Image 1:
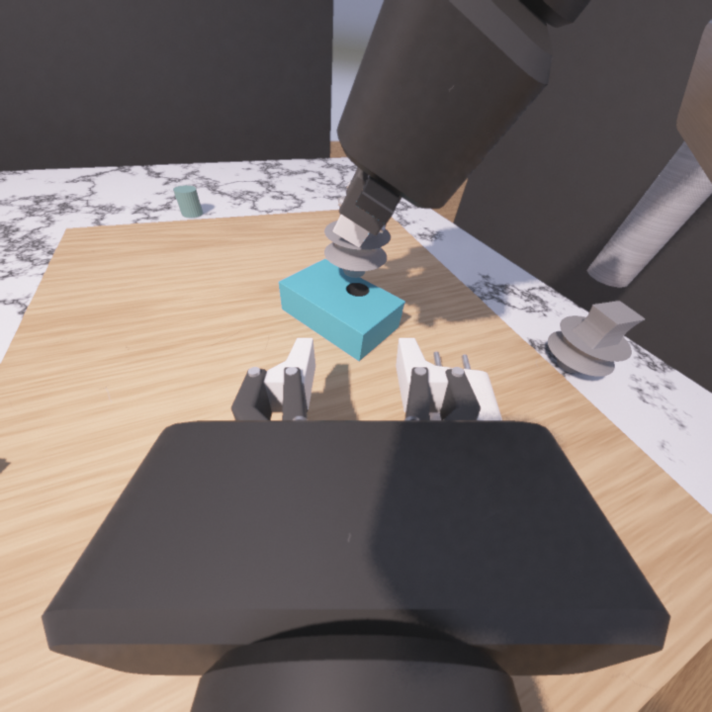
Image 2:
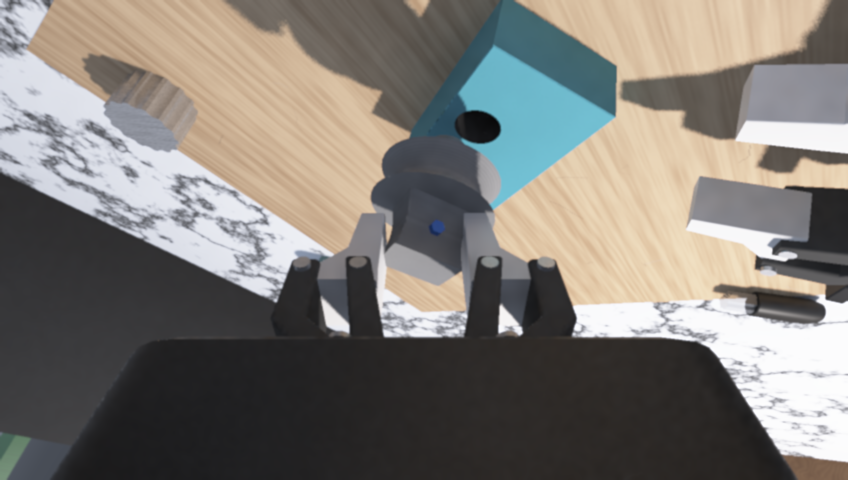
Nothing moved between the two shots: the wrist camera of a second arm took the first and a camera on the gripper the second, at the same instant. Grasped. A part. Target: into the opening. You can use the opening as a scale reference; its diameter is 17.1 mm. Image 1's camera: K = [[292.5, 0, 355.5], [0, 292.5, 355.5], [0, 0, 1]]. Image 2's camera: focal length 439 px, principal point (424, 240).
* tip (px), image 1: (354, 271)
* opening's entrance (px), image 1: (357, 289)
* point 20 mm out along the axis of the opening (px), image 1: (360, 263)
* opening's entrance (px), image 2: (477, 127)
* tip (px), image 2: (447, 149)
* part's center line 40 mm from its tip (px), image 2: (424, 243)
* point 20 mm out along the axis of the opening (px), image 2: (468, 171)
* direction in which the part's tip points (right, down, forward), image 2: [0.22, -0.86, 0.47]
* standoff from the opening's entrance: 7.5 mm
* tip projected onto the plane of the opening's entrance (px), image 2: (451, 134)
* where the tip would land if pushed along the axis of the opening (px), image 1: (353, 280)
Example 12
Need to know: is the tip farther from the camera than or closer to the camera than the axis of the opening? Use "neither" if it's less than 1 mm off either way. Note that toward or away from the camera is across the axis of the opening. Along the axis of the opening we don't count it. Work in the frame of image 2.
farther
